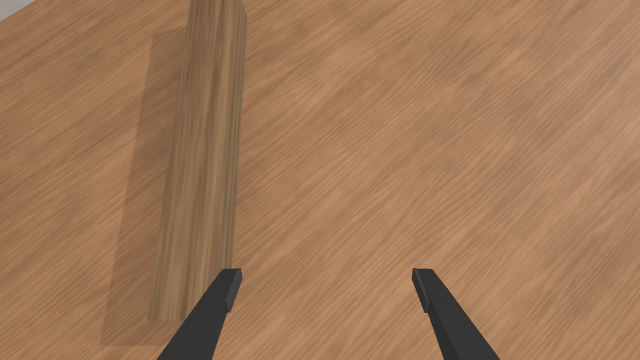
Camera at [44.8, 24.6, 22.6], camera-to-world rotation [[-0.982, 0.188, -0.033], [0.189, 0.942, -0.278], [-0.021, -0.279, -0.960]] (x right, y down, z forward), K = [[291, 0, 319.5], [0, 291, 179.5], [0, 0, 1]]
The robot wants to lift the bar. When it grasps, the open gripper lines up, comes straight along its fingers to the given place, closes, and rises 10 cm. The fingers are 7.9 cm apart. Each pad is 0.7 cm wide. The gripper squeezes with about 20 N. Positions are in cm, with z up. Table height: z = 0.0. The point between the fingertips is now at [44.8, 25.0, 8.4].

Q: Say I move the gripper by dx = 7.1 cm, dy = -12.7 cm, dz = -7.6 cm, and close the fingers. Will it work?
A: Yes.
